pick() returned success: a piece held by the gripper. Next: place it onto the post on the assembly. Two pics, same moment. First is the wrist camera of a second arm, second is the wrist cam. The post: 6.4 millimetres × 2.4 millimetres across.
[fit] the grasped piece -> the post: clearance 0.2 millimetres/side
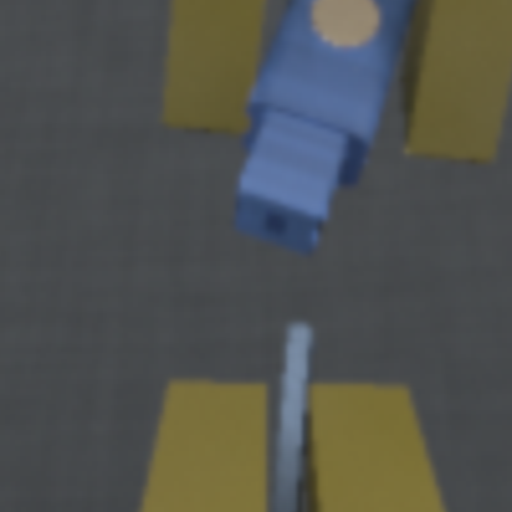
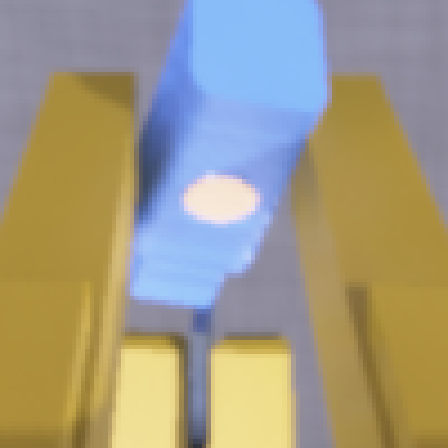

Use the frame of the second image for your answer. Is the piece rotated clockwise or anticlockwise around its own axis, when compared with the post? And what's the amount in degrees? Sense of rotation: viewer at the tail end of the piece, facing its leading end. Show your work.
Across its leading end, its midline runs from [133, 244] to [210, 256]
Matched to the post, that would run from [134, 238] to [209, 263]
So it's rolled about 10° anticlockwise
So: anticlockwise, 10°
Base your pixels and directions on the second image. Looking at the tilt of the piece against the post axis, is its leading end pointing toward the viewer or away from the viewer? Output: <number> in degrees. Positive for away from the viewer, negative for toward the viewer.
3
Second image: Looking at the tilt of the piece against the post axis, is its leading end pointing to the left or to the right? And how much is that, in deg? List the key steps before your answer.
Leading end at [171, 250]
30 mm back along its center line: [226, 115]
If it were straight, that would be at [171, 101]
The difference has a component of 55.6 px to the right
At about 7.98 px/mm, that's 55.6 / 7.98 = 7.0 mm
Its tail end leans asin(7.0 / 30) = 13° that way, so its leading end points to the left
So: left, 13°
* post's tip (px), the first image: [302, 335]
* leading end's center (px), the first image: [275, 224]
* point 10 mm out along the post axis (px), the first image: [308, 255]
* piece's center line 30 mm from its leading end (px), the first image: [346, 26]
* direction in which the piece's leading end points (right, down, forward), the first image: [-0.33, 0.80, -0.50]
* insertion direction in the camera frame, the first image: [-0.10, 0.82, -0.56]
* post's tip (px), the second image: [202, 311]
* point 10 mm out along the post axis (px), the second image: [203, 268]
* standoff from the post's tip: 13.7 mm
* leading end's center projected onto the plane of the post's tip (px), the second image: [172, 310]
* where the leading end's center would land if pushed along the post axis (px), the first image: [265, 331]
